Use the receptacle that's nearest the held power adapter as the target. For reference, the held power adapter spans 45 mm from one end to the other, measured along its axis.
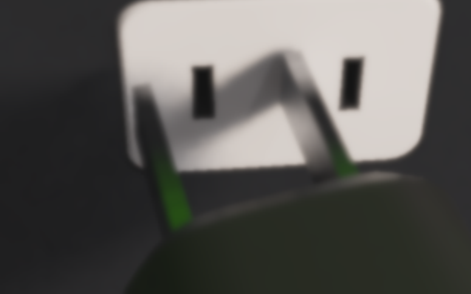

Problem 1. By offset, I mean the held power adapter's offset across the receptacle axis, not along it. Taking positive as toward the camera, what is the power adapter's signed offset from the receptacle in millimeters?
+3 mm
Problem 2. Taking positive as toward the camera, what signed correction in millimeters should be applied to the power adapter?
-3 mm
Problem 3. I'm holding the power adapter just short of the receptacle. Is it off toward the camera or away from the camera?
It's off toward the camera.
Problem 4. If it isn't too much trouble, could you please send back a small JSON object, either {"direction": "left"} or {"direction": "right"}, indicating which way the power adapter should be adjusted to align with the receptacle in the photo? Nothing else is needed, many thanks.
{"direction": "right"}
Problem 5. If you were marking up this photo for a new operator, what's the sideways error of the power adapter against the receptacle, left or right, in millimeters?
Left, 5 mm
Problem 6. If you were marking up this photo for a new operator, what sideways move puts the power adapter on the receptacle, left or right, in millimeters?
Right, 5 mm
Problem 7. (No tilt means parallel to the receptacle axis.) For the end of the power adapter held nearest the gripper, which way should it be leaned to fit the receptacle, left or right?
left
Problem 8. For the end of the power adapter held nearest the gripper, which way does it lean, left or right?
right
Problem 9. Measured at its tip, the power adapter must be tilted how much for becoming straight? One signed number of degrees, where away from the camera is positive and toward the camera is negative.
+3°
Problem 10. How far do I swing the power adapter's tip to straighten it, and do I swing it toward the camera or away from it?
3°, away from the camera
